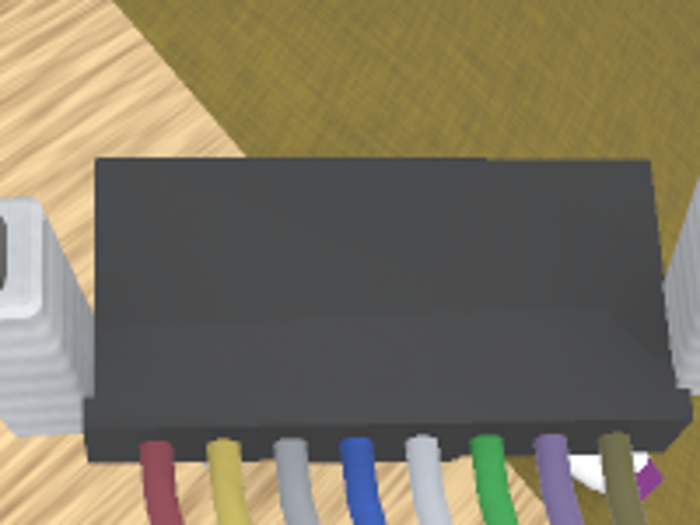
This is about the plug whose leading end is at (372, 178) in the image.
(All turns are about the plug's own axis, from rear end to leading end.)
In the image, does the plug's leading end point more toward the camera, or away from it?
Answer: Away
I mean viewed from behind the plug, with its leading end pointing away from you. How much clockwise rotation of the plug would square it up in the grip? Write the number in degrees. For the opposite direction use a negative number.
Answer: -8
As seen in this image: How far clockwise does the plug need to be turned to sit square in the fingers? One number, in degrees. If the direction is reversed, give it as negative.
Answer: -8
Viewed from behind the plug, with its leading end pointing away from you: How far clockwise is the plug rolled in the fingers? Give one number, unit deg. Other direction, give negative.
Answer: +8
